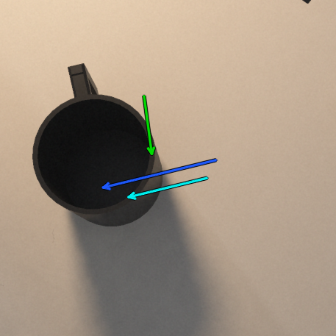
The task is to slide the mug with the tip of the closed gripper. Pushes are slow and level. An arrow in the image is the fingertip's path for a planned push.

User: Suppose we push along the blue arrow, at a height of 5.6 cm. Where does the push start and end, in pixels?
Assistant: From (215, 160) to (103, 187)

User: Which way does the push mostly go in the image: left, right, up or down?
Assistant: left

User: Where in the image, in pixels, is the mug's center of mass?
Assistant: (103, 160)

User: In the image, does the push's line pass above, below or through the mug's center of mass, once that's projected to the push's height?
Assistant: Below it

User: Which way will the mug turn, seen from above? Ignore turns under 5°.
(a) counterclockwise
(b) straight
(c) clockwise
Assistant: c
